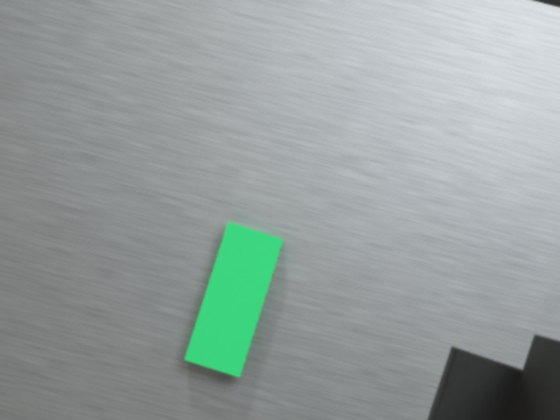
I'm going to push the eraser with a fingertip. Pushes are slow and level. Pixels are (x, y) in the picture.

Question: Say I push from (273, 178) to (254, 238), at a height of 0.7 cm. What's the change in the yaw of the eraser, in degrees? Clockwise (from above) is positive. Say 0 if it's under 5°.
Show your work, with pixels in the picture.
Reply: In the picture, it goes mostly down.
The center of mass is at (234, 299).
The push's line passes through the center of mass.
Pushing down, through the center of mass, slides it with almost no turn.
Answer: 0
